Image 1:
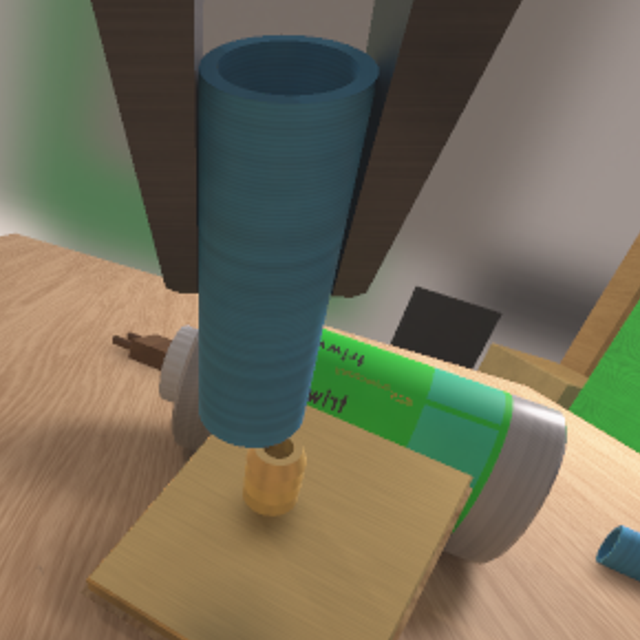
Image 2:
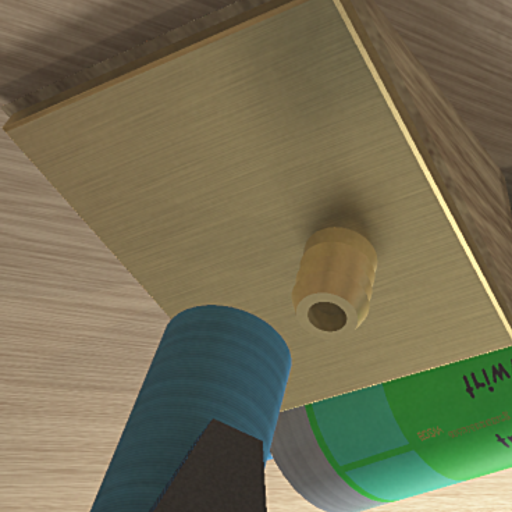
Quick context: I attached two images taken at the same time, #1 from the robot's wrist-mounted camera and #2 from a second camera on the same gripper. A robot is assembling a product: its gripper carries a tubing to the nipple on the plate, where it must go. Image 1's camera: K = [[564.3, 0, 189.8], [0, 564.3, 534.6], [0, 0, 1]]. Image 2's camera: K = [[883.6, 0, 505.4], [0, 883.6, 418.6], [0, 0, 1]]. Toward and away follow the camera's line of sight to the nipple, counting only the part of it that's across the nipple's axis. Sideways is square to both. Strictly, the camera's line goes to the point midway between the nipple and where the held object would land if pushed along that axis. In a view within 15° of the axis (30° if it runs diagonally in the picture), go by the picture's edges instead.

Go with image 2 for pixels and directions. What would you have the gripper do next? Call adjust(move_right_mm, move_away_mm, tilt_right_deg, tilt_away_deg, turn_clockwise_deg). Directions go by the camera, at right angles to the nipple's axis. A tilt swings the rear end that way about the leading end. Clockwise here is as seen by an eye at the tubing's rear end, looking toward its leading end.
adjust(14.3, 13.6, 0, 0, 0)
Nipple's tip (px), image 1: (278, 446)
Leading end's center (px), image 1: (251, 409)
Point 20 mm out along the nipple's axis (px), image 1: (289, 384)
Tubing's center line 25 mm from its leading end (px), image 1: (264, 285)
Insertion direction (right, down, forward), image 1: [0.01, 0.55, 0.84]
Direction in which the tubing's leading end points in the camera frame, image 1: [0.01, 0.55, 0.84]
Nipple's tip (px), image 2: (327, 316)
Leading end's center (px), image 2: (228, 352)
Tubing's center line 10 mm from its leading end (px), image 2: (213, 398)
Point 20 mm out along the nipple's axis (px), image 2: (310, 390)
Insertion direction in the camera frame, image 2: [0.01, -0.73, 0.68]
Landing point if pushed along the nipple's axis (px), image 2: (265, 239)
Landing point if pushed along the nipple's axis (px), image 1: (241, 503)
